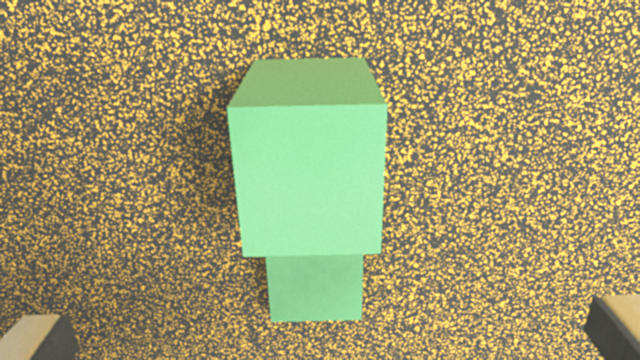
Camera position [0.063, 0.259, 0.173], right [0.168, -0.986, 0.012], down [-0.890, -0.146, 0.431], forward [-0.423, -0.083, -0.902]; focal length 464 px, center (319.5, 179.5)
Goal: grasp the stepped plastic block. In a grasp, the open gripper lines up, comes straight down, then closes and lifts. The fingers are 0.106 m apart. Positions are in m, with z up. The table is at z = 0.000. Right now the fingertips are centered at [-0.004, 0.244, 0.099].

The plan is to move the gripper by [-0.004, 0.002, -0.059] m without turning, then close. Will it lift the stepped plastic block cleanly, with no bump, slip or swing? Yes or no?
Yes

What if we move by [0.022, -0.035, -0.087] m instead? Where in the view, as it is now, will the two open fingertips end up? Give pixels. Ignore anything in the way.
[281, 122] and [574, 111]
